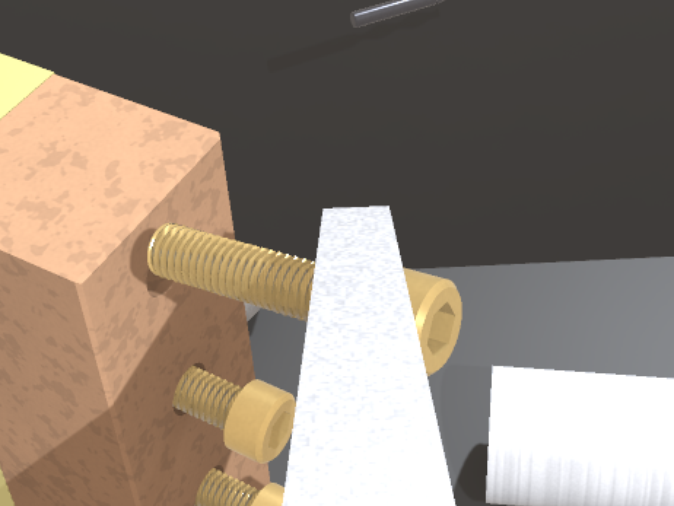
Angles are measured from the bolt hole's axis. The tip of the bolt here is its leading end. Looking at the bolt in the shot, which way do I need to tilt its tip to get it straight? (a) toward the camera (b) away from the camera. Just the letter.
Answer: a
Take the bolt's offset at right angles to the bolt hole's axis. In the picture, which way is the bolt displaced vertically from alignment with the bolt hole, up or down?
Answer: Up
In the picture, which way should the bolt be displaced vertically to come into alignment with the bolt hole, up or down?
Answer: Down
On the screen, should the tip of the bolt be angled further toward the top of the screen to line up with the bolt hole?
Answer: Yes
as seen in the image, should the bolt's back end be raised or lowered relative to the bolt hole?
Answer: it should be lowered.
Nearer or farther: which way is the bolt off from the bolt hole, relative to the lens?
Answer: Nearer
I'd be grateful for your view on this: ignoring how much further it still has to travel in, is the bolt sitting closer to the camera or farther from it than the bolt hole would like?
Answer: closer
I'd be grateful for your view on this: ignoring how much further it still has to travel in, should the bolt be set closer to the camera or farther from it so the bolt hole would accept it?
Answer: farther
